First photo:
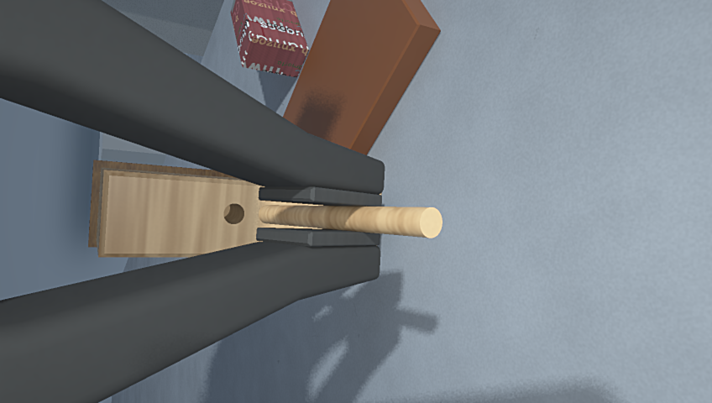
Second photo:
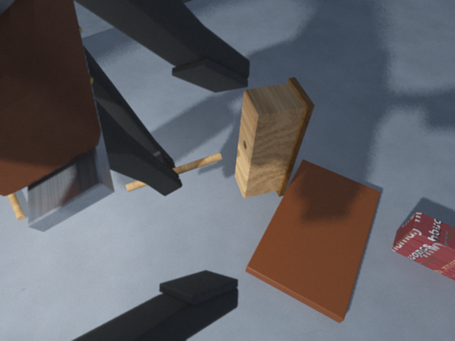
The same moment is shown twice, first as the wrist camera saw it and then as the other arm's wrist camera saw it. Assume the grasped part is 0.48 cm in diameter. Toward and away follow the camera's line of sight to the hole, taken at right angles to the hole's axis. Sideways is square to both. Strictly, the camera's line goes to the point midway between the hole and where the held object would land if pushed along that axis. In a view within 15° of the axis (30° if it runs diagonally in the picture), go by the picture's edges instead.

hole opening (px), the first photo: [234, 213]
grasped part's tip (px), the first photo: [267, 214]
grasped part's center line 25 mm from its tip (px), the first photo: [317, 216]
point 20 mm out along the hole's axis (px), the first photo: [255, 222]
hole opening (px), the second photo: [244, 144]
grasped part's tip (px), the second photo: [220, 156]
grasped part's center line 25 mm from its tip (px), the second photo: [182, 169]
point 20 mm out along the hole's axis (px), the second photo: [214, 150]
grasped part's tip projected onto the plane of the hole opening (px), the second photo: [245, 151]
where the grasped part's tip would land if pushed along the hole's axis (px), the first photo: [248, 208]
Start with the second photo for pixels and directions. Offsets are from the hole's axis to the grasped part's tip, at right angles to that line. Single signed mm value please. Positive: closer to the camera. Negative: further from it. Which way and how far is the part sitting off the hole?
-1.9
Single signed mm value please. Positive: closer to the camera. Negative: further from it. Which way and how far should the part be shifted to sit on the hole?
1.9
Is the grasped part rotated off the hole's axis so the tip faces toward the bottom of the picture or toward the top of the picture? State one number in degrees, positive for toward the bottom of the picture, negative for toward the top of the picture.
-8
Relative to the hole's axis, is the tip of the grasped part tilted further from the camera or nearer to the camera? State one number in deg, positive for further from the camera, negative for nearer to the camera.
-1
